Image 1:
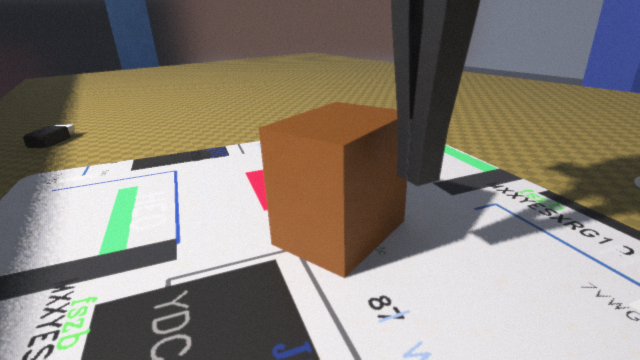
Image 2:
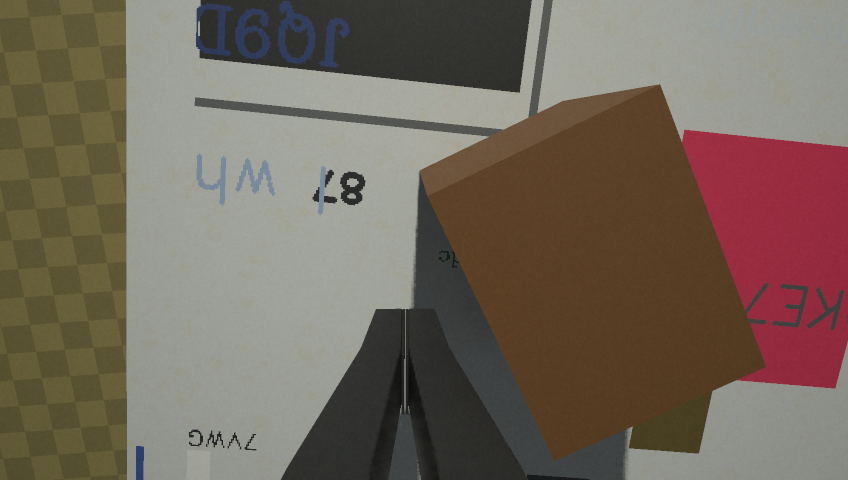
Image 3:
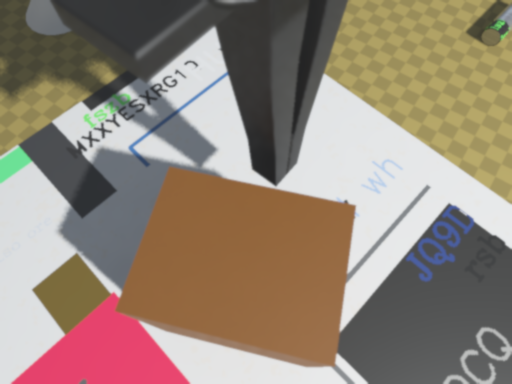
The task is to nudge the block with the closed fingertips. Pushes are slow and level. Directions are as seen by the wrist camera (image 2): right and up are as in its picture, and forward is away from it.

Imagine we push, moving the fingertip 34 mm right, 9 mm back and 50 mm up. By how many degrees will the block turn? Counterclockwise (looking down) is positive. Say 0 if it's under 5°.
-44

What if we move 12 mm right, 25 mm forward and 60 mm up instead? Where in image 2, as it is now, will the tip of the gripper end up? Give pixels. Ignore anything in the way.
[445, 139]

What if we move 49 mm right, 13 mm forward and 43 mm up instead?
[564, 189]
